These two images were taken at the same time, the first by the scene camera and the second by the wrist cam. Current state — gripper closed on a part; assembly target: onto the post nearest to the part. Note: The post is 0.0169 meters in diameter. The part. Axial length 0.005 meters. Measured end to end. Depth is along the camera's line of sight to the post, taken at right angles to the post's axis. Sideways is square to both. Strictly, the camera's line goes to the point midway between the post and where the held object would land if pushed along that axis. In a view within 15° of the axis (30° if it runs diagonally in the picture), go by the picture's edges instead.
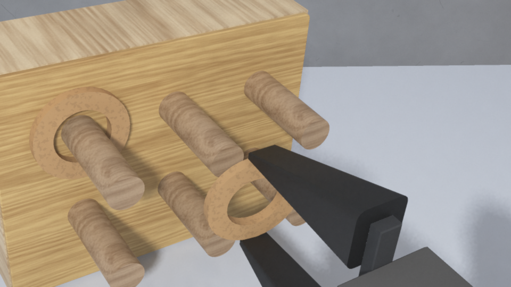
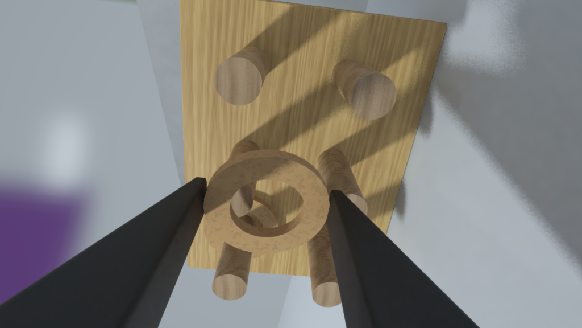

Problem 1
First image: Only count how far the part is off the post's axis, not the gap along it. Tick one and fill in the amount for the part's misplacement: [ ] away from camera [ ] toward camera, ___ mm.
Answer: Away from camera, 15.9 mm
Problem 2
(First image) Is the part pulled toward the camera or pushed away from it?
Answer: pushed
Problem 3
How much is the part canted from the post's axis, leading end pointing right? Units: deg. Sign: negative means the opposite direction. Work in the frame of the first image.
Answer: 8
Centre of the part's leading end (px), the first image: (250, 194)
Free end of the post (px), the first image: (227, 161)
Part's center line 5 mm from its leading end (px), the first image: (255, 201)
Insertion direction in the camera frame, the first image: [-0.54, -0.52, 0.66]
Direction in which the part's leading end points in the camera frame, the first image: [-0.42, -0.60, 0.68]
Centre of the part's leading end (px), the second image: (267, 201)
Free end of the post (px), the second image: (233, 200)
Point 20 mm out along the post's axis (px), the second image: (224, 229)
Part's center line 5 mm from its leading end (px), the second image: (267, 209)
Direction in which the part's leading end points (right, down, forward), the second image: [-0.06, -0.54, 0.84]
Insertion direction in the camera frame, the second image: [-0.02, -0.41, 0.91]
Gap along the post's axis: 9.9 mm
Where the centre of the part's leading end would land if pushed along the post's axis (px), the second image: (268, 188)
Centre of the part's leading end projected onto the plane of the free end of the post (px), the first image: (239, 182)
